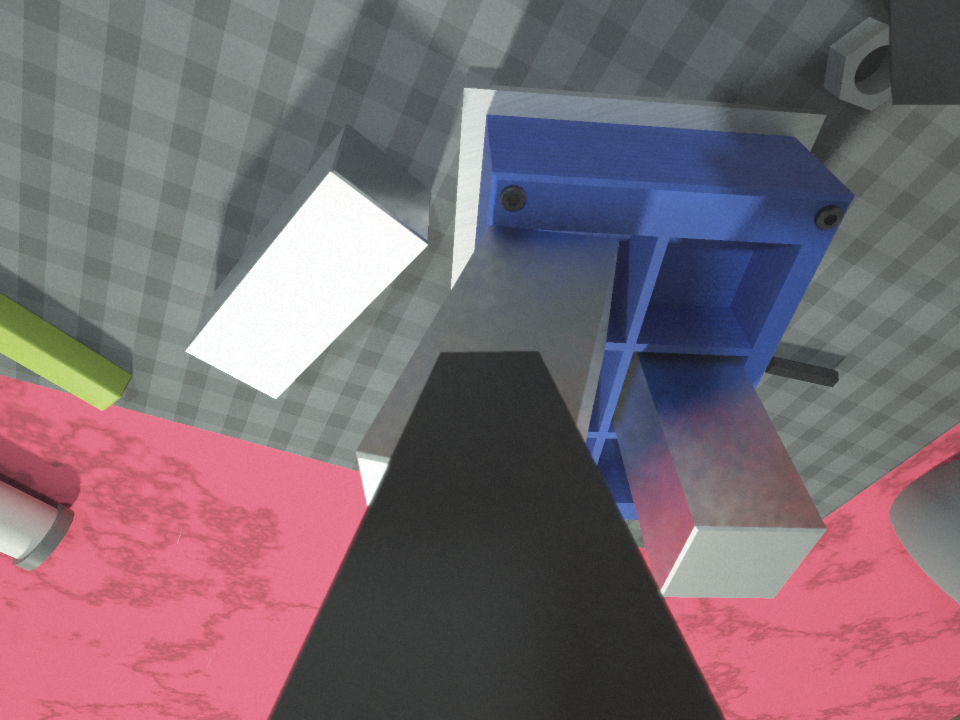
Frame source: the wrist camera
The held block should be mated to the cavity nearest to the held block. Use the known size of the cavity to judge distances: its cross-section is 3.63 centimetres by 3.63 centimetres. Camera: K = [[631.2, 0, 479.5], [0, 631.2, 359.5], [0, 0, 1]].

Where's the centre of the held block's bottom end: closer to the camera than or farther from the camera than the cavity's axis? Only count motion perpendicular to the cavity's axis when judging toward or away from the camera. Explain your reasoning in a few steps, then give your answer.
Tip at (550, 286), cavity at (577, 290)
Gap along the axis ≈ 6.8 mm
Pushed straight in, it lands at (547, 272)
Its miss has a component of 24.8 px closer to the camera
Scale that way ≈ 2.98 px/mm
Offset = 24.8 / 2.98 = 8.3 mm
Answer: closer
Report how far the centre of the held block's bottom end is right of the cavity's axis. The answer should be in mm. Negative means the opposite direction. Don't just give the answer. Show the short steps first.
Tip at (550, 286), cavity at (577, 290)
Gap along the axis ≈ 6.8 mm
Pushed straight in, it lands at (547, 272)
Its miss has a component of 25.3 px left
Scale that way ≈ 3.69 px/mm
Offset = 25.3 / 3.69 = 6.9 mm
Answer: -6.9
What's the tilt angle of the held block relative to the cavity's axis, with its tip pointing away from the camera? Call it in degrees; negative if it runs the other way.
8
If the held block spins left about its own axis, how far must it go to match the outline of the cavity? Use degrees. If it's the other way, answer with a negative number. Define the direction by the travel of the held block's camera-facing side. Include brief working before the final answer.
Across its tip, its midline runs from (493, 279) to (609, 294)
Matched to the cavity, that would run from (493, 273) to (608, 299)
So it's rolled about 6° left
Answer: -6
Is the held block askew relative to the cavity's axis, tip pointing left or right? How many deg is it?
16° right
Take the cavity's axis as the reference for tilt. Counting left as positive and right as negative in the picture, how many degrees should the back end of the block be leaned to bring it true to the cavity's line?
-16°
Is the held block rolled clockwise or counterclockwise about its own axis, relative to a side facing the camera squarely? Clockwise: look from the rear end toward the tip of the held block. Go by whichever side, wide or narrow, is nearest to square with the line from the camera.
counterclockwise
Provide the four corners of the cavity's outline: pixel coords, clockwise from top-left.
(520, 228), (658, 236), (625, 343), (505, 337)
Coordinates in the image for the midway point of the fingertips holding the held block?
(490, 443)
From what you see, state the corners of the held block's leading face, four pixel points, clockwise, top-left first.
(492, 226), (616, 239), (603, 342), (493, 326)
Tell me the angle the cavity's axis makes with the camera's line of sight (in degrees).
36
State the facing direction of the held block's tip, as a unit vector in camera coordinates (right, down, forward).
[0.27, -0.60, 0.75]
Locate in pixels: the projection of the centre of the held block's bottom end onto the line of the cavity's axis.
(581, 304)
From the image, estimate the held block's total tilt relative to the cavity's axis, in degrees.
18
